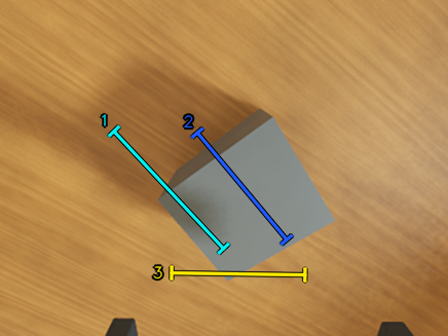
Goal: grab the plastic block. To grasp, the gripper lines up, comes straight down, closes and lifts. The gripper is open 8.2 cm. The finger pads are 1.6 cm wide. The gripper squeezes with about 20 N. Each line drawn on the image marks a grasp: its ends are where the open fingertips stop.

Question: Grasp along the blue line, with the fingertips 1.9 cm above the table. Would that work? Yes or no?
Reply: Yes
